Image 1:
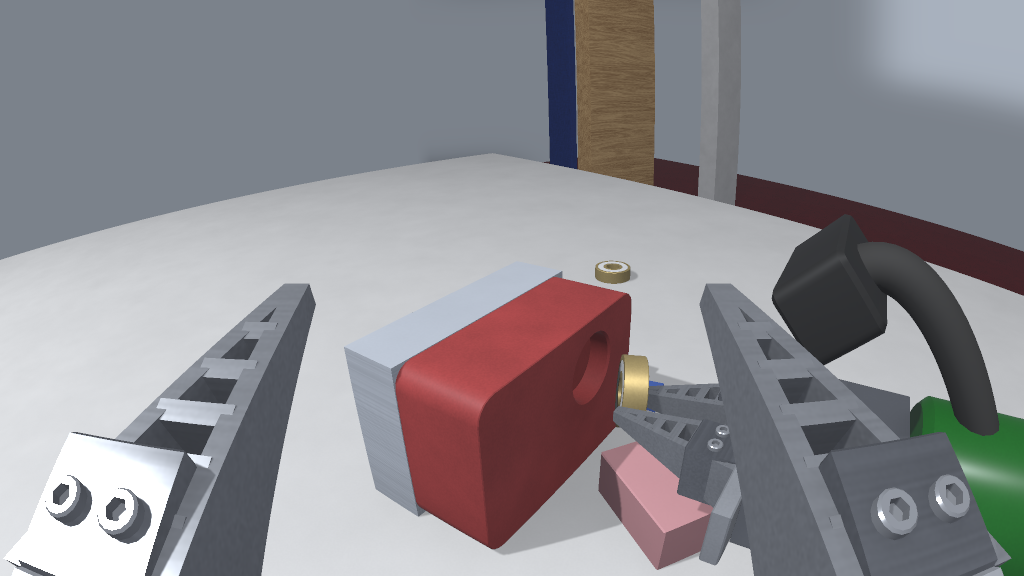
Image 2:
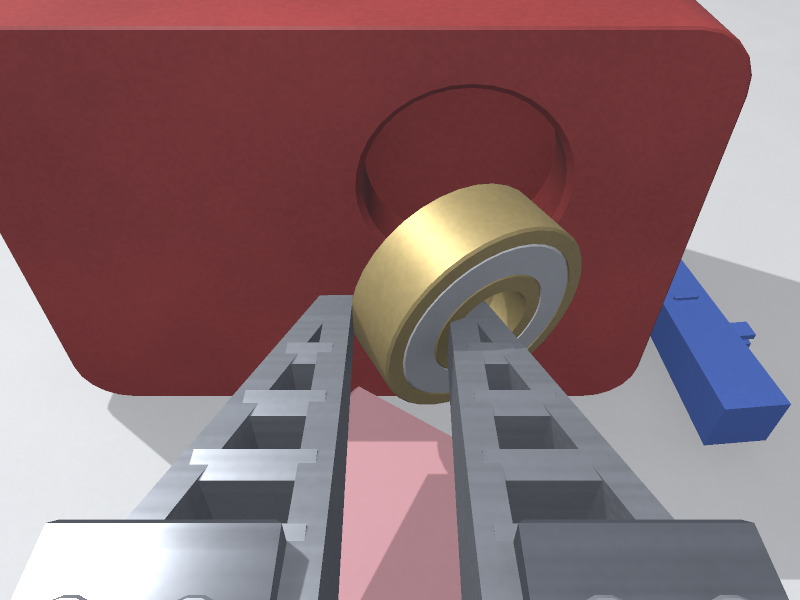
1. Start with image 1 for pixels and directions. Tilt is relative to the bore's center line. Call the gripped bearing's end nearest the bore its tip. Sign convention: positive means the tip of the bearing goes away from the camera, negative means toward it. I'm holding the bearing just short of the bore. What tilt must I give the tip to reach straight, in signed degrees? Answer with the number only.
27

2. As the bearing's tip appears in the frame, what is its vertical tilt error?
Tip tilted down

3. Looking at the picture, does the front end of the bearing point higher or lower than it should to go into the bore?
lower

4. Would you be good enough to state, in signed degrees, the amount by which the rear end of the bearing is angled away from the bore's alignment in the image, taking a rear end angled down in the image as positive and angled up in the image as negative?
-13°

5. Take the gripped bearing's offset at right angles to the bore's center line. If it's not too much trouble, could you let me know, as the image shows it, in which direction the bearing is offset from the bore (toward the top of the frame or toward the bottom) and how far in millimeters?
Toward the bottom of the frame, 5.3 mm

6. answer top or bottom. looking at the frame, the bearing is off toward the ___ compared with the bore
bottom
